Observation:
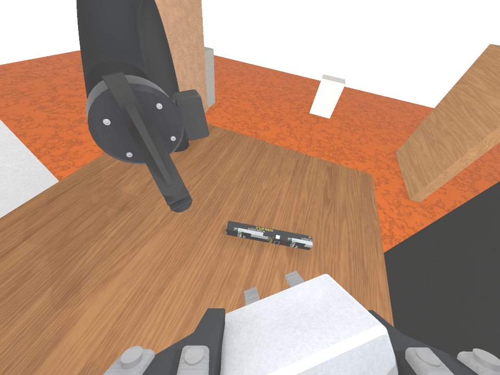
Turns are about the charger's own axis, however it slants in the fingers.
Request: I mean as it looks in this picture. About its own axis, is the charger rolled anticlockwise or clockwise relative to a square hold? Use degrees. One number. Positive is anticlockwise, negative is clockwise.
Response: +20
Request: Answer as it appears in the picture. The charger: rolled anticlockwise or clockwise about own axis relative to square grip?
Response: Anticlockwise
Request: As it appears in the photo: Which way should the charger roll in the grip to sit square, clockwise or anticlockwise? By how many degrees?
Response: Clockwise, 20°
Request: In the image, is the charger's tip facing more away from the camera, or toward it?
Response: Away
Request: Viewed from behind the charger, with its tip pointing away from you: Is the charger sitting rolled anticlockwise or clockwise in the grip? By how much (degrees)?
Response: Anticlockwise, 20°
